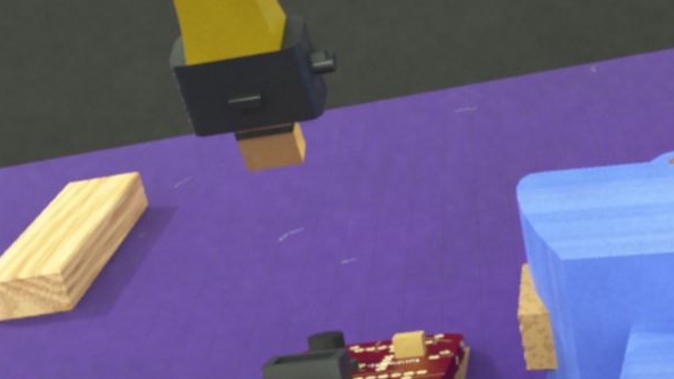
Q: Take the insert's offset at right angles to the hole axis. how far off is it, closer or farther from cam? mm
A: farther, 7.2 mm
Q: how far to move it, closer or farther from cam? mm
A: closer, 7.2 mm
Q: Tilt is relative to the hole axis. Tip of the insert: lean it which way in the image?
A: Left
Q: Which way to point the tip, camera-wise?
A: Toward the camera.
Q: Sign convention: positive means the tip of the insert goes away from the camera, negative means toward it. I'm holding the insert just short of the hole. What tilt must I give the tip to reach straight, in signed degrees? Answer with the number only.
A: -32
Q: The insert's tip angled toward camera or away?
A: away
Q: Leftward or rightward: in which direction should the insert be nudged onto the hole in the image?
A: Leftward
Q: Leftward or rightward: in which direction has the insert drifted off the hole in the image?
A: Rightward
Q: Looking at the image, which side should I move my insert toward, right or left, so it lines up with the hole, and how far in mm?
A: Left, 0.9 mm
